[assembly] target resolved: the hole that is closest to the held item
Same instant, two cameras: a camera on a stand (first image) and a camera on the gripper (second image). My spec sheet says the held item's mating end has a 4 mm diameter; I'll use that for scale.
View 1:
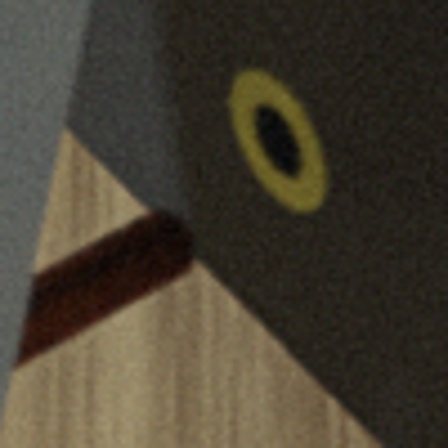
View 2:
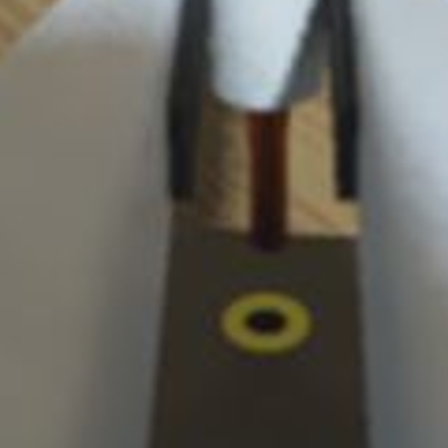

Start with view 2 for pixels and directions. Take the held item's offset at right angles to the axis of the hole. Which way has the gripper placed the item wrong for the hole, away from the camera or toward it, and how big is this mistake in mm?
Away from the camera, 3.4 mm.
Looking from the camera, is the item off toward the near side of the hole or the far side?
Far side
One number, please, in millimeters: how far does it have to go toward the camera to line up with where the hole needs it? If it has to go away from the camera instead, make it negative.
+3.4 mm
